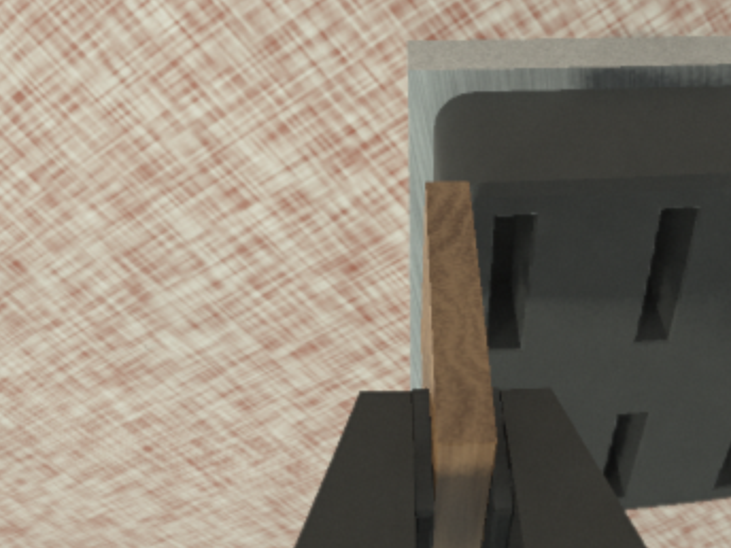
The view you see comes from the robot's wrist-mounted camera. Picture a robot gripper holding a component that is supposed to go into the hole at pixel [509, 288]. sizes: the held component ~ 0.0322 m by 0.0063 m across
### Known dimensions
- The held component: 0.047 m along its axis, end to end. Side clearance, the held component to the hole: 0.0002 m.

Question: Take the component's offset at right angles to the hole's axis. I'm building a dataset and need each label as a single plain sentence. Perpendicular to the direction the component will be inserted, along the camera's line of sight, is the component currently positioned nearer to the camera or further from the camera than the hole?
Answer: It is positioned nearer to the camera.
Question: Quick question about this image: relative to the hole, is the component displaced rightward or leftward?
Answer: It's displaced leftward.
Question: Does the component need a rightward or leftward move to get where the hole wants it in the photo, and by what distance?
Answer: Rightward, 10.3 mm
